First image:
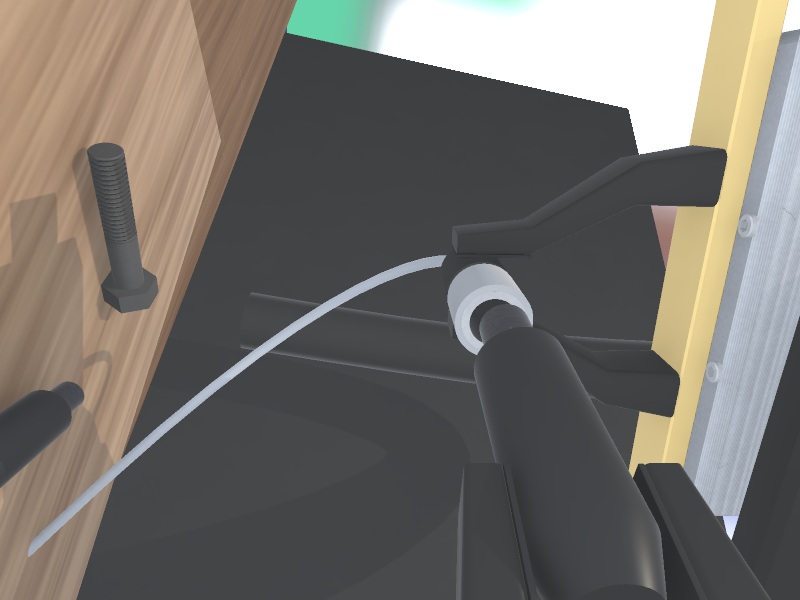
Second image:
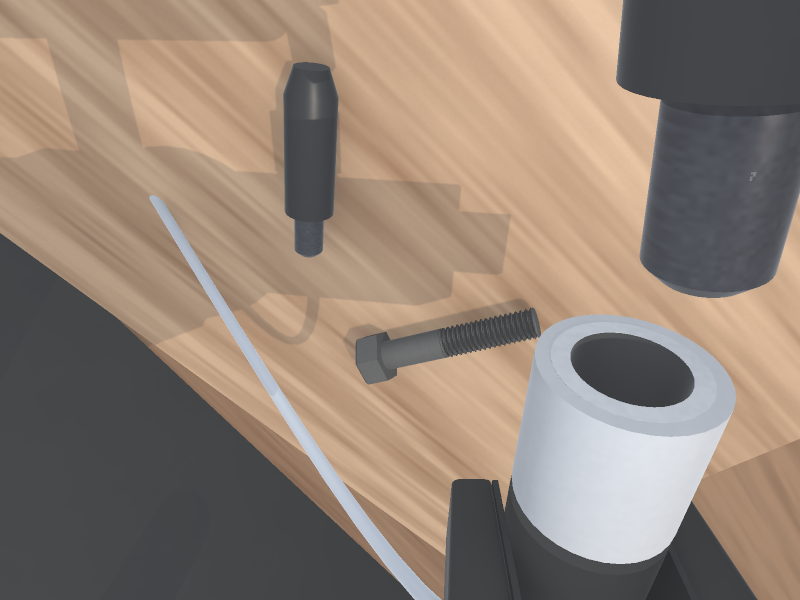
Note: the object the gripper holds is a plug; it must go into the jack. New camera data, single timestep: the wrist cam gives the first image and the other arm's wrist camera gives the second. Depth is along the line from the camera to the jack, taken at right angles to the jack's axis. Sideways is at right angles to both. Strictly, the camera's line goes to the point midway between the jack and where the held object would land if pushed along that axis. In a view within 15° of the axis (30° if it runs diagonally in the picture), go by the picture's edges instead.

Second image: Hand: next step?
Tilt the plug's tail end 6° right and 5° away from the camera, pivoting on its leading end. Move the plug 2.7 mm left and 1.8 mm towards the camera. Then slide it straight in.
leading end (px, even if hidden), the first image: x=502, y=322
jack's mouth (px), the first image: x=493, y=322
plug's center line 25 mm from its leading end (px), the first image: x=536, y=411
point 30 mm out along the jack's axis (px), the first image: x=530, y=399
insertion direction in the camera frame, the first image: [-0.01, -0.33, 0.94]
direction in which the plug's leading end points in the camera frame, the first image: [-0.02, -0.45, 0.89]
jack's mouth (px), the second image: x=630, y=366
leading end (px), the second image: x=701, y=275
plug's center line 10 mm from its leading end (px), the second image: x=730, y=139
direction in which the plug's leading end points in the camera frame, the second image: [0.12, 0.83, 0.54]
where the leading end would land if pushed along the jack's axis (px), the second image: x=669, y=365
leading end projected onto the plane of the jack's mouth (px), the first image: x=494, y=306
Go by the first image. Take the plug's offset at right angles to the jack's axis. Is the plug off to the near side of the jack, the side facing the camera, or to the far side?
near
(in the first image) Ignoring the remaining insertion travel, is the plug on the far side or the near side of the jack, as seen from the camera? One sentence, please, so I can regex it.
It is on the near side.
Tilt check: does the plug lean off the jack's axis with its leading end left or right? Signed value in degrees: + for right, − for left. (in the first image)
3
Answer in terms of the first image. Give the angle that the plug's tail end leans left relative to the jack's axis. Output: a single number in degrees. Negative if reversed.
3
